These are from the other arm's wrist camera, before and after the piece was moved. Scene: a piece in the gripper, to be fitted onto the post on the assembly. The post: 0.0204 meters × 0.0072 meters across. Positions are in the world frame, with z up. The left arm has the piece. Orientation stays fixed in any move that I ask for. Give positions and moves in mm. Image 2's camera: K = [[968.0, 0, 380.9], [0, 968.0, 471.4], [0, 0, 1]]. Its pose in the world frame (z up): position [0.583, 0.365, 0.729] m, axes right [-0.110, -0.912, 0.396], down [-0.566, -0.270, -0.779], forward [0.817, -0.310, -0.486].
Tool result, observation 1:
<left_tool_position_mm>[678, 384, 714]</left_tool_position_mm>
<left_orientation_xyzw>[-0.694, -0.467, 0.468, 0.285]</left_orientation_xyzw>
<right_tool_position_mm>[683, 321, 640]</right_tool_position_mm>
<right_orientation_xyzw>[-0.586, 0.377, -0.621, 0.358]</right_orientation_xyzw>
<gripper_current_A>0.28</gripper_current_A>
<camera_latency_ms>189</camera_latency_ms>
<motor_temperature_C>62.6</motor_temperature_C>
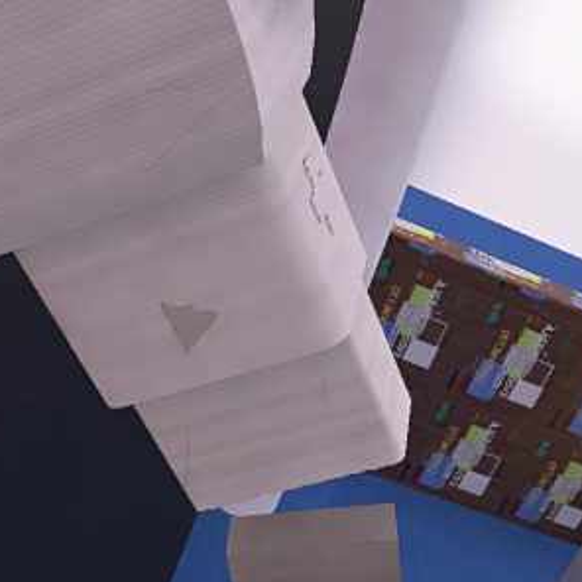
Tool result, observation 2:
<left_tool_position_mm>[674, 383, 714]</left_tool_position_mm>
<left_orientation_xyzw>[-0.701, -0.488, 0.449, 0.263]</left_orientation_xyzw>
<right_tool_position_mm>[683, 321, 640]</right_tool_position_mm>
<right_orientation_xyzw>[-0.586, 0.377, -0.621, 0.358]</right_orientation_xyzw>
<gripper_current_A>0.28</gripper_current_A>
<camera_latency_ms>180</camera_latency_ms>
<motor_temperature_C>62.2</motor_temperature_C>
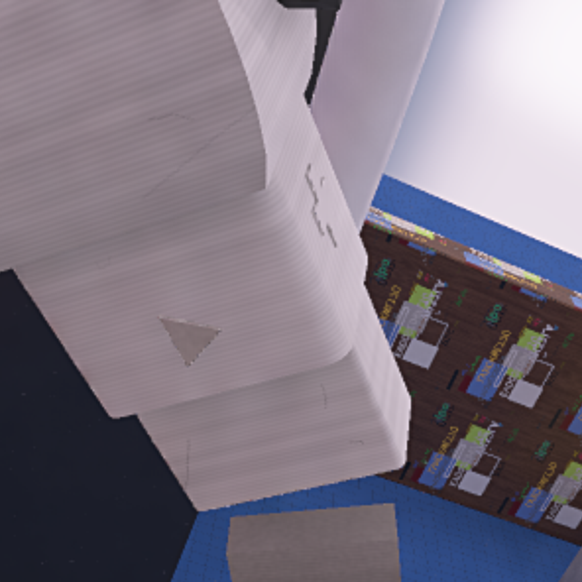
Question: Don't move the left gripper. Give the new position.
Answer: [674, 383, 714]
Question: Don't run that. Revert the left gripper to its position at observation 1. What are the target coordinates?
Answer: [678, 384, 714]
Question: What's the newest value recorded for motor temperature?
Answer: 62.2 C
